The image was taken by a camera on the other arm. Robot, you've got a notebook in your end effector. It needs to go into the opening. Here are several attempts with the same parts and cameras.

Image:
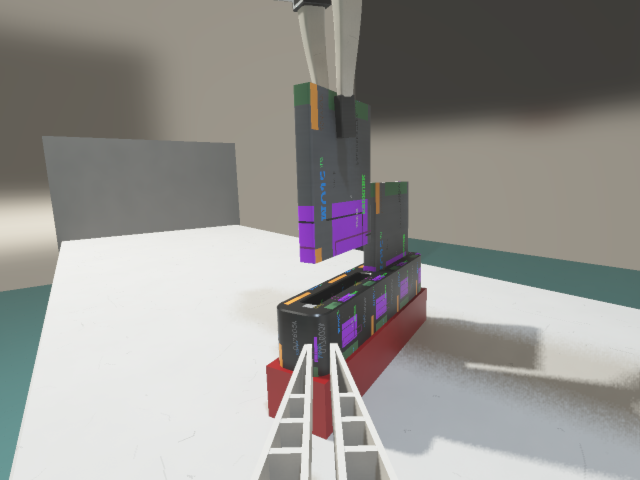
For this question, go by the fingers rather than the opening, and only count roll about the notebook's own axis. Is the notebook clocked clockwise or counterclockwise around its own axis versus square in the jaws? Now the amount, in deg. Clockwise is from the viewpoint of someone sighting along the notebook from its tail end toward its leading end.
Counterclockwise, 31.7°

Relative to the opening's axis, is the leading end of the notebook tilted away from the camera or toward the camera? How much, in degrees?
Away, 0.3°

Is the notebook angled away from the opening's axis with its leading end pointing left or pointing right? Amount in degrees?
Left, 0.2°

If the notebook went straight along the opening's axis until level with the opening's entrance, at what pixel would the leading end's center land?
x=340, y=286

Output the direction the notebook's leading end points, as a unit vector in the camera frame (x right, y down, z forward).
[0.03, 0.99, 0.16]

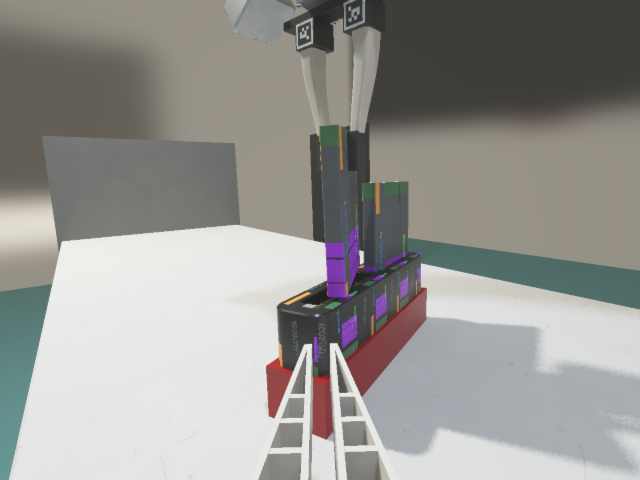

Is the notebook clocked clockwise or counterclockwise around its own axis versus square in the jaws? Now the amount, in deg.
Counterclockwise, 30.6°

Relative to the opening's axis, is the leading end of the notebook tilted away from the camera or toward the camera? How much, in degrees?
Away, 2.0°

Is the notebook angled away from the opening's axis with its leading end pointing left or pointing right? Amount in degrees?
Right, 1.2°

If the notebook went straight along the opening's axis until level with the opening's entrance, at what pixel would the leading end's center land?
x=346, y=282

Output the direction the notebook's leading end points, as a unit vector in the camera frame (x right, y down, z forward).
[0.05, 0.98, 0.19]

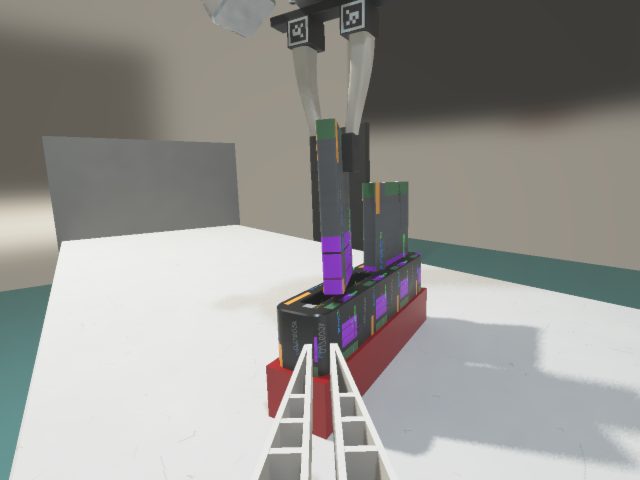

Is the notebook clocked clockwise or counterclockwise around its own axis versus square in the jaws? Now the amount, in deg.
Counterclockwise, 21.8°

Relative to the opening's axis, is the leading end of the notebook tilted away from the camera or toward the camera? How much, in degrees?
Toward, 4.8°

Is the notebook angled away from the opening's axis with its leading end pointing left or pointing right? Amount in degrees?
Right, 1.3°

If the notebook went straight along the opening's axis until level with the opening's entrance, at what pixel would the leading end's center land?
x=340, y=286

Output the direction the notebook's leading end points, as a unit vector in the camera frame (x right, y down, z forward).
[0.05, 1.00, 0.07]

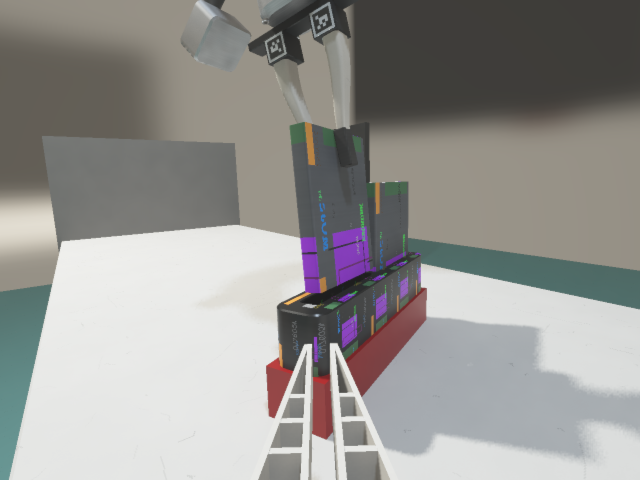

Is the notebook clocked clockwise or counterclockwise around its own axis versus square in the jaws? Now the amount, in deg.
Counterclockwise, 0.3°

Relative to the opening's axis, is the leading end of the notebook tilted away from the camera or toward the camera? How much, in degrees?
Toward, 4.0°

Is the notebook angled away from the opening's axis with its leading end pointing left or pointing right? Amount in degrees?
Right, 3.7°

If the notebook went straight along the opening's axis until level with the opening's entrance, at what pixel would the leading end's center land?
x=343, y=285

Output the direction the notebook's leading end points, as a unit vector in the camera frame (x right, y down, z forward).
[0.09, 0.99, 0.08]

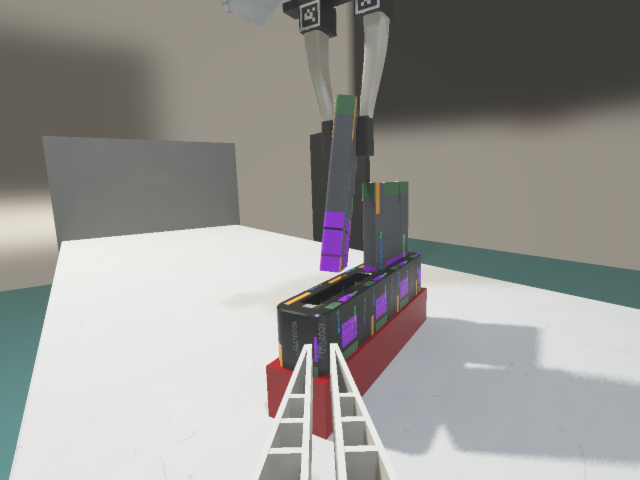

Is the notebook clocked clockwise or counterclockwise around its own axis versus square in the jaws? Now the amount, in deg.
Counterclockwise, 24.3°

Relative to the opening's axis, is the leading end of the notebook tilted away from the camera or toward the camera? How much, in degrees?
Toward, 10.3°

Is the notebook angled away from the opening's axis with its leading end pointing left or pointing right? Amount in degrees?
Left, 6.8°

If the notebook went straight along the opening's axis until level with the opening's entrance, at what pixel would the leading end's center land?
x=335, y=288

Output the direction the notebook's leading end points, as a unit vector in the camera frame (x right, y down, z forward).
[-0.10, 1.00, -0.02]

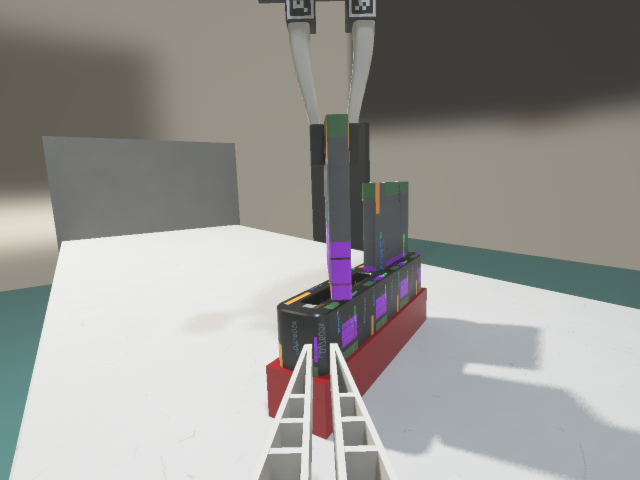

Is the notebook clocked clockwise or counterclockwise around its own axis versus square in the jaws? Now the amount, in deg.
Counterclockwise, 1.1°

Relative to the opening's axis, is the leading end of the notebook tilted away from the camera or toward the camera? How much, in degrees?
Away, 3.4°

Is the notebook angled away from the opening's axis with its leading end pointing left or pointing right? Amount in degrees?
Right, 0.1°

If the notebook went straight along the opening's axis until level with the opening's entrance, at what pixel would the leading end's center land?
x=337, y=288

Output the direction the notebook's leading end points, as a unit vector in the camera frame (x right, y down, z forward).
[0.03, 0.98, 0.21]
